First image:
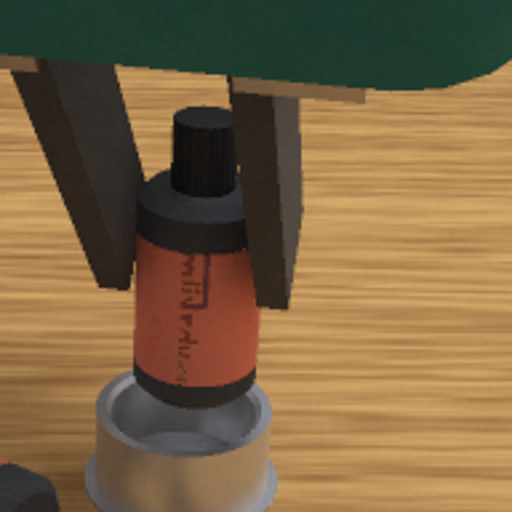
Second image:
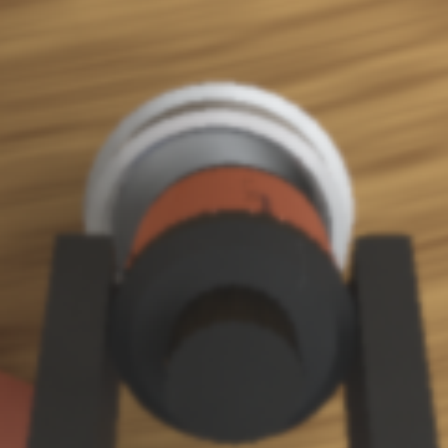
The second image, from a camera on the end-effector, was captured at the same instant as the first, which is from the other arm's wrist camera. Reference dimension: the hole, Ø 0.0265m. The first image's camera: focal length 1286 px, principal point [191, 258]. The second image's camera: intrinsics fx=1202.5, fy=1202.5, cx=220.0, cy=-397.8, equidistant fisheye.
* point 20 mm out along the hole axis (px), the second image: [214, 274]
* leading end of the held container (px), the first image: [194, 382]
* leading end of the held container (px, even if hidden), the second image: [231, 248]
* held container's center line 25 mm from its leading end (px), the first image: [199, 257]

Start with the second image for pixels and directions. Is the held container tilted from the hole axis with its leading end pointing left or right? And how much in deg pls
0.3° left
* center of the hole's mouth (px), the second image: [216, 235]
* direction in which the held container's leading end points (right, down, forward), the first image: [-0.04, 0.90, 0.44]
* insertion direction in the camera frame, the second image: [0.01, 0.31, 0.95]
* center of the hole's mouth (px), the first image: [183, 406]
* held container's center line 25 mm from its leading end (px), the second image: [232, 302]

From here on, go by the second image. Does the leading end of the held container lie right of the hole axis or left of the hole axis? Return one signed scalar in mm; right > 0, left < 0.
+2

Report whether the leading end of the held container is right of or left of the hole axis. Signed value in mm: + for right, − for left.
+2
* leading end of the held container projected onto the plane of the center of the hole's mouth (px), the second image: [231, 238]
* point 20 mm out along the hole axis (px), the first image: [187, 309]
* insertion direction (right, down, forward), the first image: [-0.04, 0.90, 0.44]
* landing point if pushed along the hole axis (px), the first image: [192, 408]

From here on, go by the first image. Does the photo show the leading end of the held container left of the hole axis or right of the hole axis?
right

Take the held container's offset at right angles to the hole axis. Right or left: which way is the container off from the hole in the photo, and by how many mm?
Right, 2 mm
